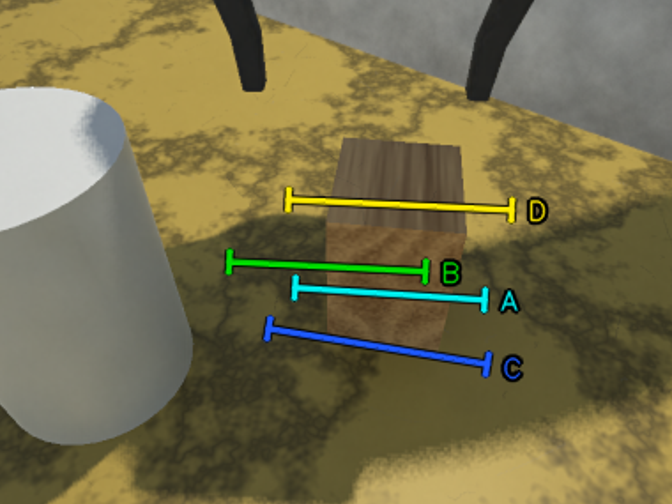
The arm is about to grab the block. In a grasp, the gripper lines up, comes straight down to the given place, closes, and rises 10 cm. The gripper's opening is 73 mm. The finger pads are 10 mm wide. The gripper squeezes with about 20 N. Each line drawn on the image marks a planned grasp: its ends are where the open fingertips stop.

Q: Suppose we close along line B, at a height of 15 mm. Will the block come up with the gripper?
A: No.
